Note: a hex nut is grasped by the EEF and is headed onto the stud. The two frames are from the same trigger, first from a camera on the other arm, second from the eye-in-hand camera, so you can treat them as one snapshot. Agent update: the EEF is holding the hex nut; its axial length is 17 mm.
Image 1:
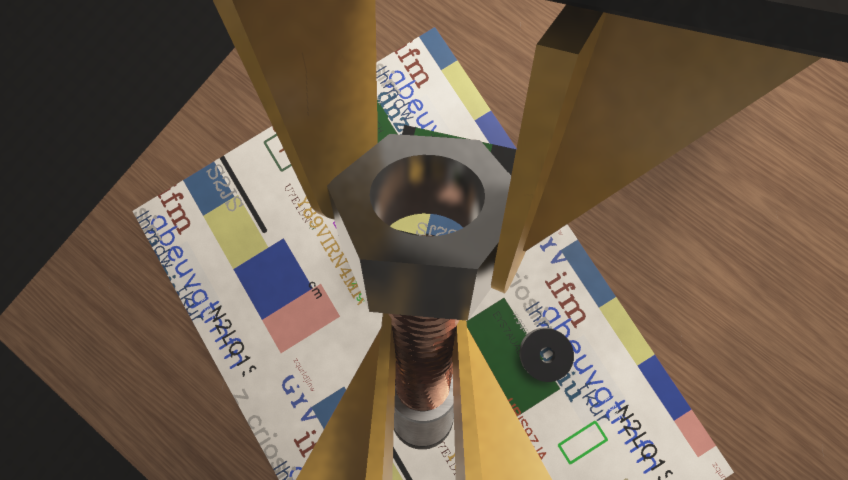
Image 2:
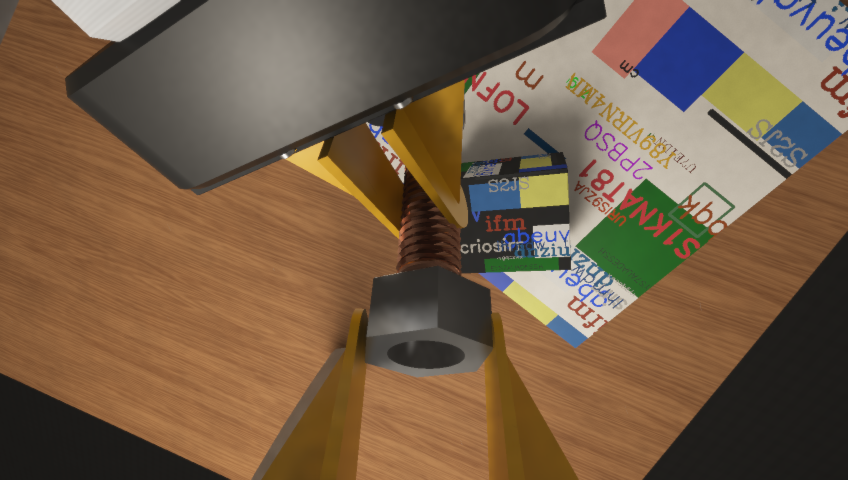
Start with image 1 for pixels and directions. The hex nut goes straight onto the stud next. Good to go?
Yes. It's lined up and straight, so slide it straight on.
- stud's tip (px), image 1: [425, 266]
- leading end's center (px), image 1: [426, 249]
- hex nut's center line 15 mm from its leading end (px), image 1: [427, 199]
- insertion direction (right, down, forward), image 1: [-0.01, 0.63, 0.78]
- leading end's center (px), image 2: [427, 298]
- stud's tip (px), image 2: [428, 279]
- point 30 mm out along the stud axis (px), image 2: [425, 381]
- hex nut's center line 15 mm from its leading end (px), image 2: [426, 348]
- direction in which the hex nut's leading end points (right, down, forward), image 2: [0.03, -0.81, 0.58]
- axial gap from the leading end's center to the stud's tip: 6 mm
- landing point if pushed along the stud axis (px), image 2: [428, 279]
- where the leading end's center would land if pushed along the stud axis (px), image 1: [425, 266]
